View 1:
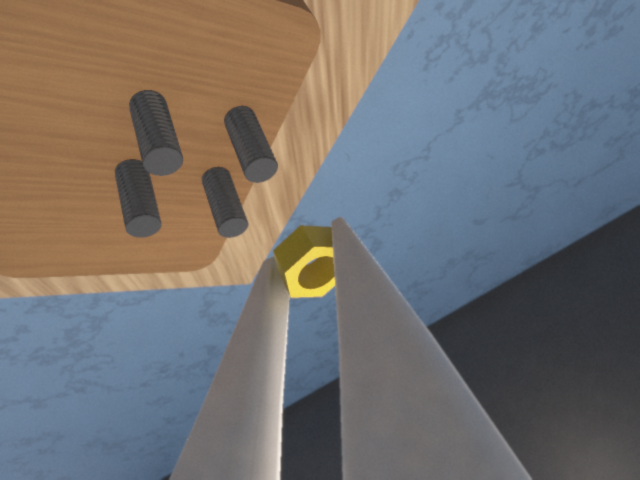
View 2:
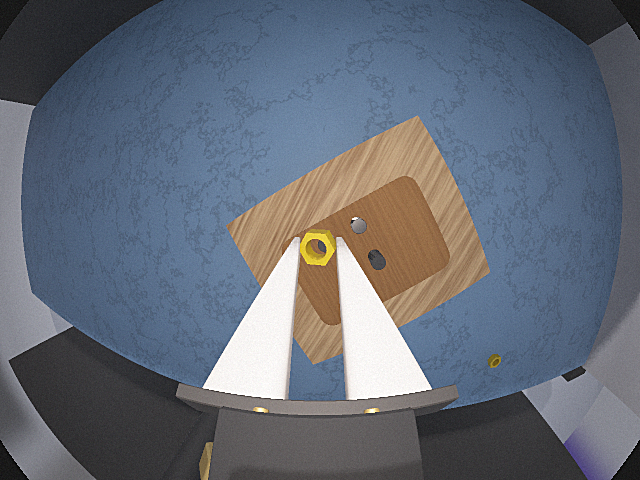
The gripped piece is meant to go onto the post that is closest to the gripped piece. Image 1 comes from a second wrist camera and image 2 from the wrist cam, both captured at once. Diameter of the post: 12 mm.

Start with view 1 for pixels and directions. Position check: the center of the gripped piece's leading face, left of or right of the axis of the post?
Right
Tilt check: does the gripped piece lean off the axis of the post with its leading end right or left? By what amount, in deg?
Left, 6 degrees
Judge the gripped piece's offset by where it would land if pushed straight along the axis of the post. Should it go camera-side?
Yes.
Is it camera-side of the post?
No.
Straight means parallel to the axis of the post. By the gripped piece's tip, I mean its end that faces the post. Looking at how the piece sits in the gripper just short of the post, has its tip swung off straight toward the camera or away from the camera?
Its tip has swung 11° away from the camera.
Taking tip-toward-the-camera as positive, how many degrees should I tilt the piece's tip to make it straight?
11 degrees
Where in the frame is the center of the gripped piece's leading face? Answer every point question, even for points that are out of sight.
(304, 250)
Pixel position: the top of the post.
(261, 171)
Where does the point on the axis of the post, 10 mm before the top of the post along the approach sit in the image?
(270, 192)
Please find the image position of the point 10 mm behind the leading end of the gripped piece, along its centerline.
(318, 272)
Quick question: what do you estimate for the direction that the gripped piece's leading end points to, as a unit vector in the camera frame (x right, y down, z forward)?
[-0.40, -0.63, 0.67]
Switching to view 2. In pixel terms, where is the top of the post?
(325, 245)
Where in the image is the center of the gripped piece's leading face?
(320, 244)
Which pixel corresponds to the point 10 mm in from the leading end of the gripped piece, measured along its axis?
(316, 249)
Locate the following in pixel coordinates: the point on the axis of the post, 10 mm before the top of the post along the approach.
(324, 247)
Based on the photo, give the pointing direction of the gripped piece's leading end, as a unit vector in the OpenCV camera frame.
[0.26, -0.27, 0.93]
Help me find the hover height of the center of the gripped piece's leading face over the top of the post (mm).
31.7 mm
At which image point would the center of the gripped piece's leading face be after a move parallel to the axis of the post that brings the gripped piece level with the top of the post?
(324, 237)
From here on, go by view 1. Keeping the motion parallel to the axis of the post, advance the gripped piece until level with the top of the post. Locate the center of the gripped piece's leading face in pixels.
(272, 177)
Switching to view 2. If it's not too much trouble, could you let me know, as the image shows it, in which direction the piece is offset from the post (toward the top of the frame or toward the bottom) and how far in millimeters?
Toward the top of the frame, 5.6 mm
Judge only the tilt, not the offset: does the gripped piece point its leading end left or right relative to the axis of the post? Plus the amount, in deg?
Right, 9 degrees
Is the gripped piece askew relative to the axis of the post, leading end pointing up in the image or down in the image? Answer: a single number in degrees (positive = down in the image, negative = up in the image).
-8
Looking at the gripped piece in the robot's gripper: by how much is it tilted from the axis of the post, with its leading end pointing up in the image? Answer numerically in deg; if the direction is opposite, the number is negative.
8
